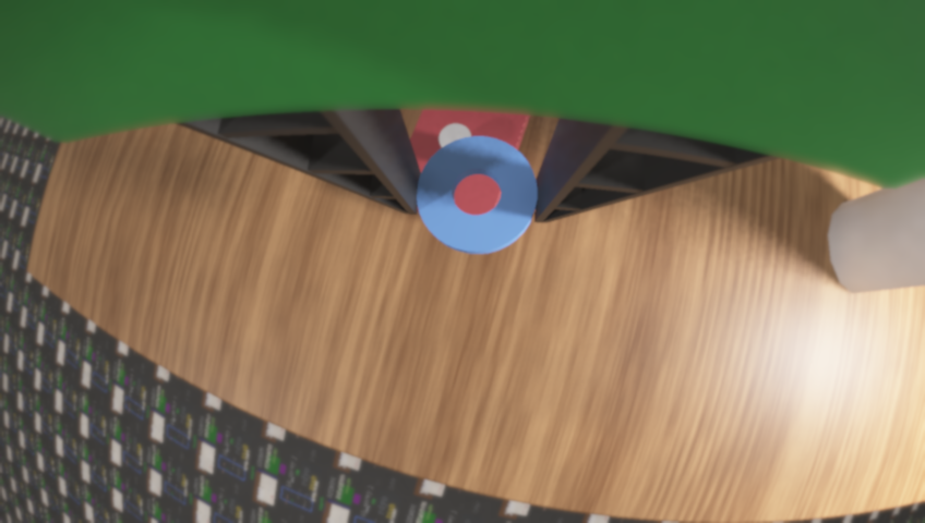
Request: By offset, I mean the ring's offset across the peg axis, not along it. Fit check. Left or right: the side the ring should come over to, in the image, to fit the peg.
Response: Left
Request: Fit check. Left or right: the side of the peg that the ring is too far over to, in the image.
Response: Right
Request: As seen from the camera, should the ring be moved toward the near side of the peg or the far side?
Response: far
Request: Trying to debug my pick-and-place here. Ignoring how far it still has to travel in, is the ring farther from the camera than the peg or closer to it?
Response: Closer
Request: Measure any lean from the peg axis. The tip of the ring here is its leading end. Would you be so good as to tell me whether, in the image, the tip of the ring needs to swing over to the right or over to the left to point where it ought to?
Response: It needs to swing 3° over to the left.
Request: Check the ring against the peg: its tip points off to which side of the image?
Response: Right
